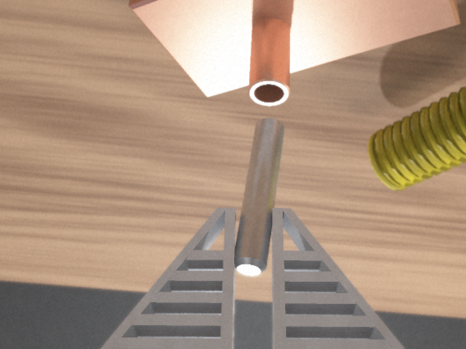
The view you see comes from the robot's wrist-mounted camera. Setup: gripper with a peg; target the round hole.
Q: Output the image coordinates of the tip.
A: [270, 124]
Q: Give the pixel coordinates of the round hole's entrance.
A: [269, 93]
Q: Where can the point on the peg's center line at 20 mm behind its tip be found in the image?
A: [258, 205]
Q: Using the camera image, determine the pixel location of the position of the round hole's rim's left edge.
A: [253, 93]
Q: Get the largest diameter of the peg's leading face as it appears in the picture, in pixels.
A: 20
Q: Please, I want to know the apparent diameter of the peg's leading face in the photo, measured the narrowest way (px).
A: 13
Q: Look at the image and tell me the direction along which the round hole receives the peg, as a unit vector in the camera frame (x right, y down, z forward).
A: [0.05, -0.85, 0.53]
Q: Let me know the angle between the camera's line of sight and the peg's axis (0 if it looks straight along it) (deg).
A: 52
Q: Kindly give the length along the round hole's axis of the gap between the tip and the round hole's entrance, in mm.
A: 8.5
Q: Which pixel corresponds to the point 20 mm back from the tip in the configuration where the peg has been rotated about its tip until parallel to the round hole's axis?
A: [268, 207]
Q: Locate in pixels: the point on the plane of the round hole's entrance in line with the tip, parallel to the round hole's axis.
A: [271, 92]
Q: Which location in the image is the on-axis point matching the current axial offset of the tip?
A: [267, 125]
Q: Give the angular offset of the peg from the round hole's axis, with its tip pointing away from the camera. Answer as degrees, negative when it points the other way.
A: 2
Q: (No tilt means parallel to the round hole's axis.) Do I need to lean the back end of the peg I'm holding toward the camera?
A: No.
